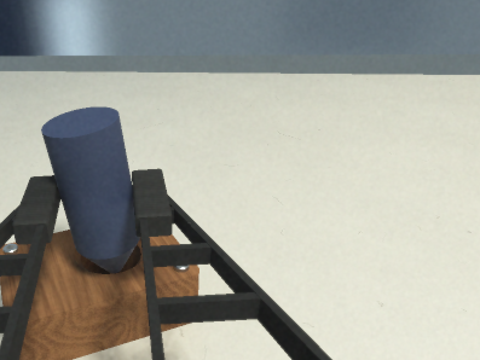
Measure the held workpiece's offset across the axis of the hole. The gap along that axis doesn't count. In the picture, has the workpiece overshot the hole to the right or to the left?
It has overshot to the right.
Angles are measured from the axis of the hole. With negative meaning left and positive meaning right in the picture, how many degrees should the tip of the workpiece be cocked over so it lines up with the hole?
-6°
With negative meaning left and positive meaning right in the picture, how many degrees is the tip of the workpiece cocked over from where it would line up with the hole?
6°
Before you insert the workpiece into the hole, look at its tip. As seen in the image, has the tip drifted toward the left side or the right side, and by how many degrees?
The right side, 6 degrees
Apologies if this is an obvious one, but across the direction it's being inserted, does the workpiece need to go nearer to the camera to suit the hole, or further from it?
further
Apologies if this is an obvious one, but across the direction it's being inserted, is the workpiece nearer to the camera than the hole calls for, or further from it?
nearer
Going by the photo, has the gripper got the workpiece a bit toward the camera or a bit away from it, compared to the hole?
A bit toward the camera, 11.1 mm.
